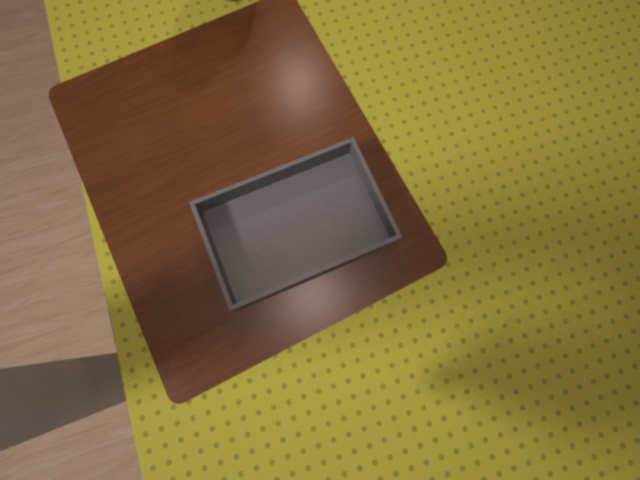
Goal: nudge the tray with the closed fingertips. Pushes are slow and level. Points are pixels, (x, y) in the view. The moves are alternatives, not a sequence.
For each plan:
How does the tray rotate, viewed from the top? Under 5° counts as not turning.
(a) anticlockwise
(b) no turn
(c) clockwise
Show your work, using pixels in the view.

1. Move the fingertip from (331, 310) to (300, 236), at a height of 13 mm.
Center of mass: (296, 224)
Looking along the push, its line passes 1 mm left of the center of mass.
That leaves almost no lever to turn it.
Answer: b

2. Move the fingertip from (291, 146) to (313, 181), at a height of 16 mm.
Center of mass: (296, 224)
Looking along the push, its line passes 36 mm left of the center of mass.
Pushing on the left turns it clockwise.
Answer: c

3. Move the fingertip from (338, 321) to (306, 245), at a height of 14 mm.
Center of mass: (296, 224)
Looking along the push, its line passes 1 mm right of the center of mass.
That leaves almost no lever to turn it.
Answer: b

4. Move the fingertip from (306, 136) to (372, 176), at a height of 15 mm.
Center of mass: (296, 224)
Looking along the push, its line passes 82 mm left of the center of mass.
Pushing on the left turns it clockwise.
Answer: c

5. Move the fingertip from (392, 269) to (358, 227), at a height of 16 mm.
Center of mass: (296, 224)
Looking along the push, its line passes 45 mm right of the center of mass.
Pushing on the right turns it counterclockwise.
Answer: a
